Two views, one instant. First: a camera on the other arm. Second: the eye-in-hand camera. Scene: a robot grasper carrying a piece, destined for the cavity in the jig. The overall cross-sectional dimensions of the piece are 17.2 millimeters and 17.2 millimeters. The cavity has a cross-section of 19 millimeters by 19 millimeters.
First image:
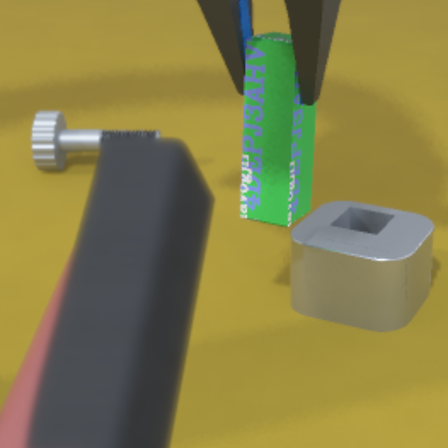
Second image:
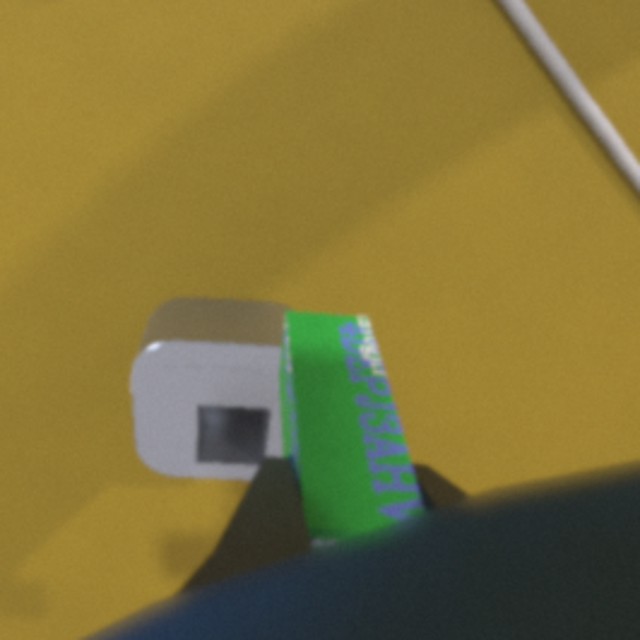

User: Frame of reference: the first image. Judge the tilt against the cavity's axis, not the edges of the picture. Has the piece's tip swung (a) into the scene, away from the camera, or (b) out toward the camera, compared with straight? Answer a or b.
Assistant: b

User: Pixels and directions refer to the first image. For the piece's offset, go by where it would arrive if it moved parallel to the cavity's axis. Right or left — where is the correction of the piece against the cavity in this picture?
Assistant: Right

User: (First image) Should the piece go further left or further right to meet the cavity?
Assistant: right

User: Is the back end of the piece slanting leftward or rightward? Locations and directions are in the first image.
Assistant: It slants rightward.

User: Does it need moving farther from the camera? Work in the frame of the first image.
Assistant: Yes.

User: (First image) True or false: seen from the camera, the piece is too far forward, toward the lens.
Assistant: True

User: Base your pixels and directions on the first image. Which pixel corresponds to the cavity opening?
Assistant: x=363, y=220

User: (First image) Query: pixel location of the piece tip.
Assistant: x=276, y=216

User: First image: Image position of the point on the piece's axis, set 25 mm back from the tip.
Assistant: x=279, y=145

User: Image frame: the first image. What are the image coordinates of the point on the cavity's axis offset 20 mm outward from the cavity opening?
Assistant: x=365, y=171

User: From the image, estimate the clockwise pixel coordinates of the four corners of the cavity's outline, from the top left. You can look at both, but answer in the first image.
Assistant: x=329, y=225, x=350, y=206, x=395, y=215, x=377, y=234

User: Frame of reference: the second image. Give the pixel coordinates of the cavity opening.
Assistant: x=232, y=436

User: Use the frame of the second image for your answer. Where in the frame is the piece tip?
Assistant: x=321, y=345

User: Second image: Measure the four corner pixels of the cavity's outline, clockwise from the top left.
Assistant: x=197, y=404, x=271, y=408, x=264, y=465, x=196, y=462

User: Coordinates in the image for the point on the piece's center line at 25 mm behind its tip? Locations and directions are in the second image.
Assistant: x=333, y=416

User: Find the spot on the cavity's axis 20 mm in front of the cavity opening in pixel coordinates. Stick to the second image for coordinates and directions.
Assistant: x=231, y=485

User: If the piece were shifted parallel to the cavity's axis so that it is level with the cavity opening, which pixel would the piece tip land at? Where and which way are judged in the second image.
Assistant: x=315, y=321

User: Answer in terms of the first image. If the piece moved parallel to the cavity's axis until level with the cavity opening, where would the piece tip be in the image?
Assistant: x=276, y=249

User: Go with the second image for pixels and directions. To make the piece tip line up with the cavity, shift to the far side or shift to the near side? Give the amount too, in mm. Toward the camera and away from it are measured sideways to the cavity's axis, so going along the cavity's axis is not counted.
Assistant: Far side, 31.8 mm

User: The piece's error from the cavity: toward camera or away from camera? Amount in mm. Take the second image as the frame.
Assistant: Toward camera, 31.8 mm.
